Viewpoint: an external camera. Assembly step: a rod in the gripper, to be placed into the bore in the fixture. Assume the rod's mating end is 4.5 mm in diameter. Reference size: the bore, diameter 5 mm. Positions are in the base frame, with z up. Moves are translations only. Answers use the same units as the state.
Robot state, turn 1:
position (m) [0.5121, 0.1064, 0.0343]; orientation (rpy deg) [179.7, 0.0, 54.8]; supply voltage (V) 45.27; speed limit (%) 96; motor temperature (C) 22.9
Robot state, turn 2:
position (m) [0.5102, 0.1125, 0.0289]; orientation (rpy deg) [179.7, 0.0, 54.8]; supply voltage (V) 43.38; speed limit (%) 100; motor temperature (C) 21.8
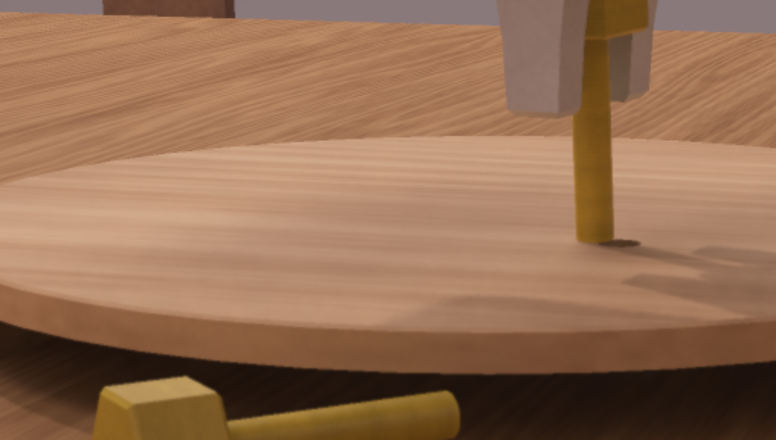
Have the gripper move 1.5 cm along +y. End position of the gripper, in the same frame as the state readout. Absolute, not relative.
[0.5102, 0.1275, 0.0289]

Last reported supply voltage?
43.38 V

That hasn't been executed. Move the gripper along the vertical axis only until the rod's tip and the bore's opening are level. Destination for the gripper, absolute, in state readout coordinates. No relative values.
[0.5102, 0.1125, 0.0285]
